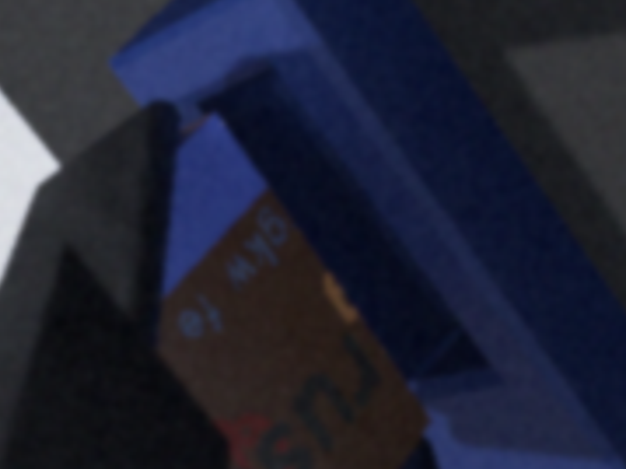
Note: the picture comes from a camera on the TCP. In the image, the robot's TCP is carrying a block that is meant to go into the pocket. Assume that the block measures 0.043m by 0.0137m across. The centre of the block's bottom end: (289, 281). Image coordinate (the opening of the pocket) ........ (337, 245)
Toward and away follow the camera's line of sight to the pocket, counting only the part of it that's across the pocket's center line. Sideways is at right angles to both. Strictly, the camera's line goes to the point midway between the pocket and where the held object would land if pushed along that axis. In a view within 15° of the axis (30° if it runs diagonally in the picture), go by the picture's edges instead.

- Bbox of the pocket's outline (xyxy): [185, 74, 486, 393]
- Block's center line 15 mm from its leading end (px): (217, 365)
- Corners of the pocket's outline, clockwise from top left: (185, 112), (265, 74), (486, 376), (399, 393)
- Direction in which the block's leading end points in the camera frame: [0.54, -0.61, 0.58]
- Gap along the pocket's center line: 0.72 cm
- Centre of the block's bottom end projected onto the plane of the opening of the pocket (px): (320, 242)
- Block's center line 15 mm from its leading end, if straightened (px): (219, 369)
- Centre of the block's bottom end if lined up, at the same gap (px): (305, 284)
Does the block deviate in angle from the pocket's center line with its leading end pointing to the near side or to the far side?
Far side
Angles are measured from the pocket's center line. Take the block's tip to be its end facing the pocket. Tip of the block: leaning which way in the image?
Right
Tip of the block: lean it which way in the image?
Left
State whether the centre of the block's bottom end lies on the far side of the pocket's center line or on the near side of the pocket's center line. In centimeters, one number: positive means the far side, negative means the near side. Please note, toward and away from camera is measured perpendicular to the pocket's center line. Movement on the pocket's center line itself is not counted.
0.15
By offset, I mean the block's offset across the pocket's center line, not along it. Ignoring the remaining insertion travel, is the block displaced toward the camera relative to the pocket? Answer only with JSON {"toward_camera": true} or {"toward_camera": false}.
{"toward_camera": false}
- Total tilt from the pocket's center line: 2°
